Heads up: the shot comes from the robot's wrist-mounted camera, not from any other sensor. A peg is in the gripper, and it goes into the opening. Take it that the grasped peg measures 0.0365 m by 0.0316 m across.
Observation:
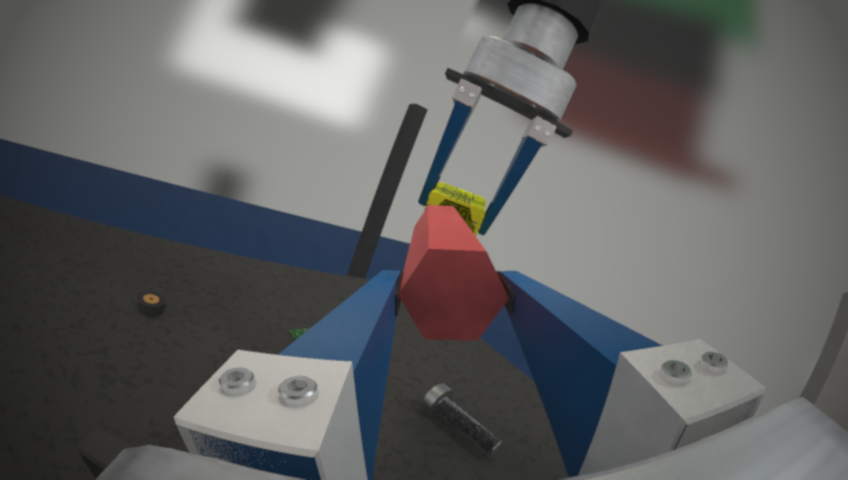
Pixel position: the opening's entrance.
[450, 223]
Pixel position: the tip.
[439, 227]
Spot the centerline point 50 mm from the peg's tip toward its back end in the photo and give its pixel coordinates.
[442, 241]
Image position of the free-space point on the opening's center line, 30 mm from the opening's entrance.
[446, 233]
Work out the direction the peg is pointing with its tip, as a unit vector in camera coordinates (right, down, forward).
[0.01, -0.20, 0.98]
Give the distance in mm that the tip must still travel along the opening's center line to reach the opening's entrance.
Can't tell exactly when looking along the axis: about 5 to 31 mm. A look from the side would help.
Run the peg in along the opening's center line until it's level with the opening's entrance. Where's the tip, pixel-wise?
[441, 224]
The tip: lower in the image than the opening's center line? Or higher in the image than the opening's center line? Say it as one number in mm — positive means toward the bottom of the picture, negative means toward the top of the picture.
0.6
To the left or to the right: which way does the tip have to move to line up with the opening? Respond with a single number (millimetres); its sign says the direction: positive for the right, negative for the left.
6.8
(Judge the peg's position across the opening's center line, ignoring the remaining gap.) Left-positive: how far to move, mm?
-6.8 mm
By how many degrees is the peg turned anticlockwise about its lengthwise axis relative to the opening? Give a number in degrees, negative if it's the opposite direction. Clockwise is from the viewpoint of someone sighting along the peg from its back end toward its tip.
17
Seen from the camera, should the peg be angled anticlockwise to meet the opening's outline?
No
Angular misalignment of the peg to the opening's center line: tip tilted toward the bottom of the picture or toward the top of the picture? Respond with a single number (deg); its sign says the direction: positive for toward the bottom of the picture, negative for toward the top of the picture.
4
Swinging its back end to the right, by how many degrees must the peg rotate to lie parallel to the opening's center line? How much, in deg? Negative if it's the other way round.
-9
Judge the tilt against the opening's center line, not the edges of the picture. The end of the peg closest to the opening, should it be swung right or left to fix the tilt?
It should be swung right.
